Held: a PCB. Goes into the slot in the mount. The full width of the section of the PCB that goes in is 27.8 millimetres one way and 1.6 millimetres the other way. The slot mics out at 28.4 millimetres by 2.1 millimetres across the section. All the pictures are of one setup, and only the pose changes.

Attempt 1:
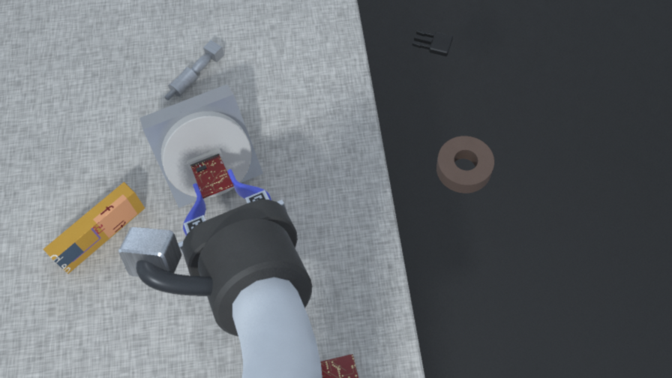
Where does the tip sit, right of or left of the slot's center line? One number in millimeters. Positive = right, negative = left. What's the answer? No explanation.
0

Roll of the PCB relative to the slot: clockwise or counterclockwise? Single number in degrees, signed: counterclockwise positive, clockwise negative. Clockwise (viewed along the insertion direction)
0

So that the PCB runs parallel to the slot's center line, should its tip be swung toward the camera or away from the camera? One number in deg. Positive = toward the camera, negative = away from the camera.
0

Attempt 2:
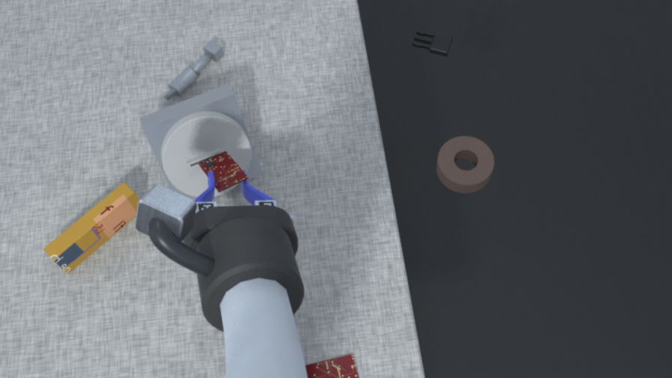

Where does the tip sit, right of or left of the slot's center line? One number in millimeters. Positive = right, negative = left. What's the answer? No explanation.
7

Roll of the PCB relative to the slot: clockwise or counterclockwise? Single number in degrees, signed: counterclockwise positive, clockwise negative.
0

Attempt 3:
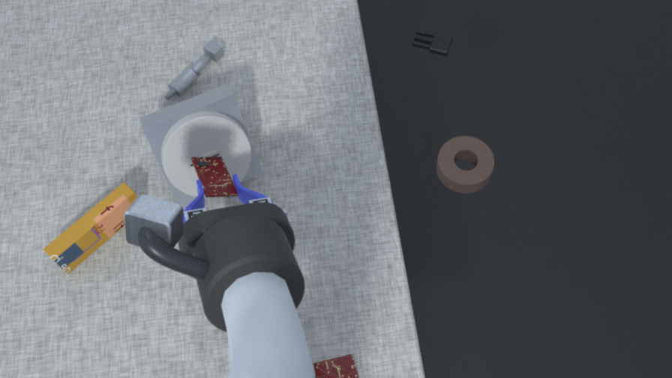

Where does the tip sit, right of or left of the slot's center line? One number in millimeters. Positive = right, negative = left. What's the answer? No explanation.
2

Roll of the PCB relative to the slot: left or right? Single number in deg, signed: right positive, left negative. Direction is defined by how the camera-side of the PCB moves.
24

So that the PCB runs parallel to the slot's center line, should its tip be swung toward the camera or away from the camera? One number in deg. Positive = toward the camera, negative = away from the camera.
-8

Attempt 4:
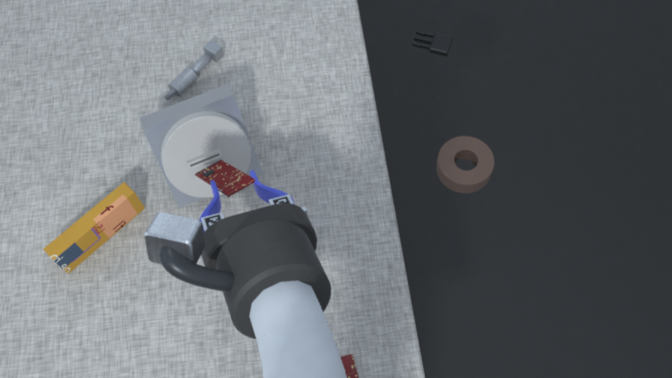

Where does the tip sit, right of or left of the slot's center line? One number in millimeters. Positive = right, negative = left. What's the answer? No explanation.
0

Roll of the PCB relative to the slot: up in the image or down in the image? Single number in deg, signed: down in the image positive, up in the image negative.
-1

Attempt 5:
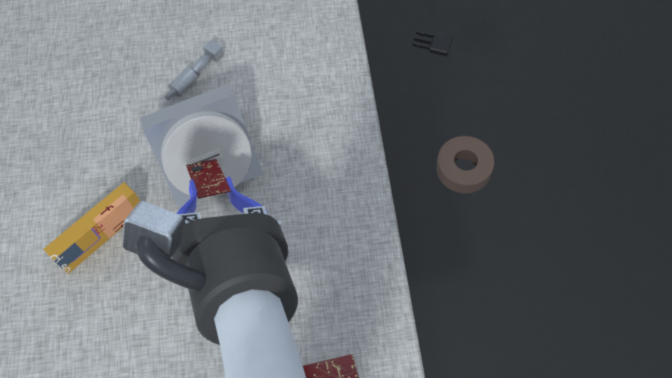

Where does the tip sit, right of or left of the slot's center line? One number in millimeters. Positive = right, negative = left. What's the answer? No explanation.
-4

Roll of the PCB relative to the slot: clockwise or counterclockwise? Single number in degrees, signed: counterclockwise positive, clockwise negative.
-11

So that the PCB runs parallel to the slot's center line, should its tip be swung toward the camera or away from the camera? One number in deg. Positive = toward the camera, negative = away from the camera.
-1
